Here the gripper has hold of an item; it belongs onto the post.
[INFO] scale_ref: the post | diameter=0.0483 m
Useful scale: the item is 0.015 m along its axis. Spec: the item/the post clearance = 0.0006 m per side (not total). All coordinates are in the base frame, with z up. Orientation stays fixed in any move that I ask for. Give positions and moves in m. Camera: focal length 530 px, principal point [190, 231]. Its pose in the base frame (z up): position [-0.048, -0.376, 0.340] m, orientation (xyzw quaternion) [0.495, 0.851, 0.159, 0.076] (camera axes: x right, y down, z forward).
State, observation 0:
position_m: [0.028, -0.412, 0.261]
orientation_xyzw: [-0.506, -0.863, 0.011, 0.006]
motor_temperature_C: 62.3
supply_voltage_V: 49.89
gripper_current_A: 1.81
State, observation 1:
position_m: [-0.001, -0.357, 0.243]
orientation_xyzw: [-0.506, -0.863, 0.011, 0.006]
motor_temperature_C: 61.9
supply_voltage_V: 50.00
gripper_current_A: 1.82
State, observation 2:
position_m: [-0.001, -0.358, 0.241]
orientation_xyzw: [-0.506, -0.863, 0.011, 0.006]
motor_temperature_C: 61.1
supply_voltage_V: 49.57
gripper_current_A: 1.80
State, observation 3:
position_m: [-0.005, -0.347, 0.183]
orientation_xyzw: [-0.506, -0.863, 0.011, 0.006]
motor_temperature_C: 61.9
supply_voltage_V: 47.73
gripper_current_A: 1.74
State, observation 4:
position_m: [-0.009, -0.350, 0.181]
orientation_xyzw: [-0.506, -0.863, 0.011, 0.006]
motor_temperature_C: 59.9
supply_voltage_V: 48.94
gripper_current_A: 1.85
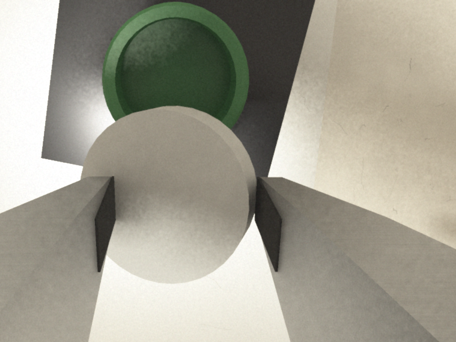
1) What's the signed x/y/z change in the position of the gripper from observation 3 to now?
[-0.004, -0.003, -0.002]

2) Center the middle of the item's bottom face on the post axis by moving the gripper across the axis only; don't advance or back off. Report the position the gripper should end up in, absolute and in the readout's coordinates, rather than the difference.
[-0.038, -0.366, 0.181]
